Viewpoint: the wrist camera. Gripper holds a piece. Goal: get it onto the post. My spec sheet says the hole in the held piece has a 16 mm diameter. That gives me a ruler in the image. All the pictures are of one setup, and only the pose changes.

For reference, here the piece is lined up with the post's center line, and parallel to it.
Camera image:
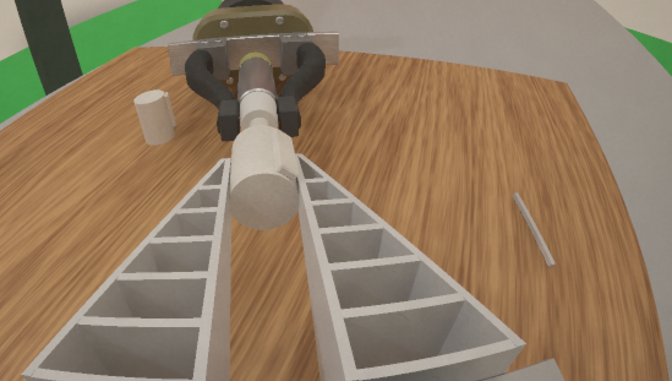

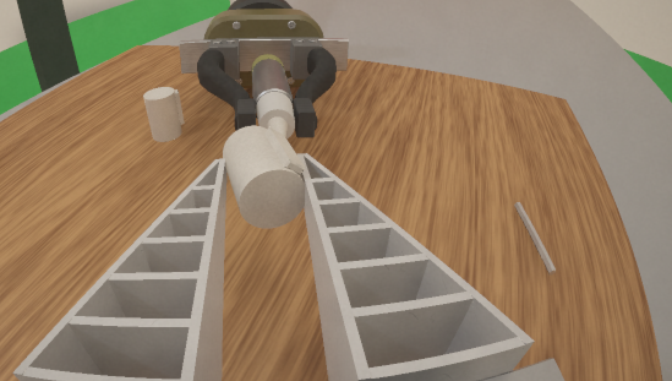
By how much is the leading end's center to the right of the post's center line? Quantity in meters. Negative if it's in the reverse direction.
-0.0097

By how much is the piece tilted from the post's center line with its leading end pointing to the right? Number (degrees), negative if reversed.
-11.7

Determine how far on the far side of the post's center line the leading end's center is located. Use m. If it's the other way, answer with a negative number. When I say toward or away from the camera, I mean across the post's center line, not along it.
-0.0011
